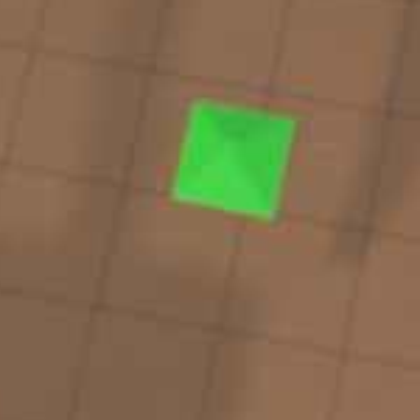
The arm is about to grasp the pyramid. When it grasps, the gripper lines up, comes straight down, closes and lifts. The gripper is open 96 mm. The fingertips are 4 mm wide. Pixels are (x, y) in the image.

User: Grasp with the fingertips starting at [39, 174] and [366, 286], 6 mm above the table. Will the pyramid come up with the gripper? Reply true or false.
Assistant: false
